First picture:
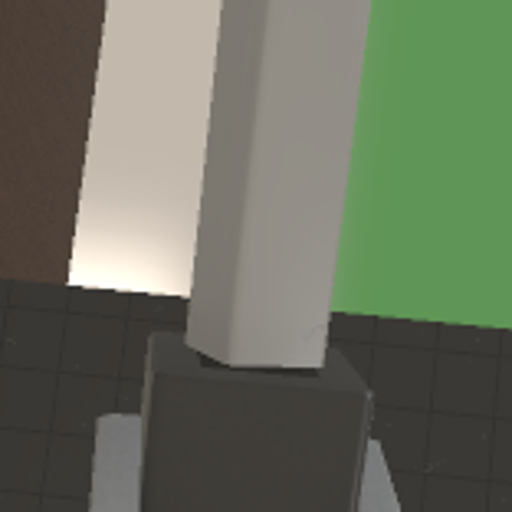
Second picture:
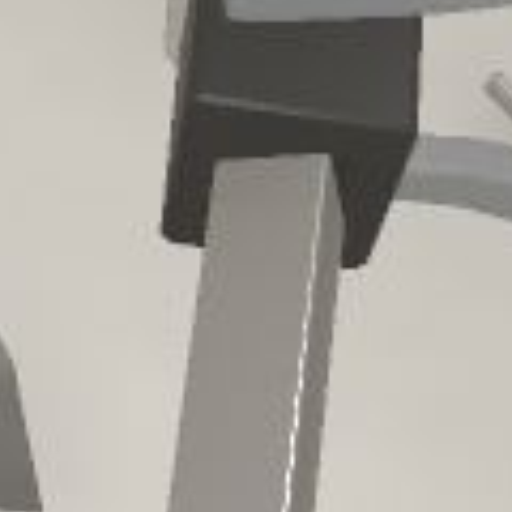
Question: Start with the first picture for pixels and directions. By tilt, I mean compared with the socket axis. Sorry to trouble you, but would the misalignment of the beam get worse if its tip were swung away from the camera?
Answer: No
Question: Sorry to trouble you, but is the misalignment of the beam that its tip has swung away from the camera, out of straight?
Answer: No
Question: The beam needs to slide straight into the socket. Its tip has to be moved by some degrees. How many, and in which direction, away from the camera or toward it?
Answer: 2 degrees, away from the camera.
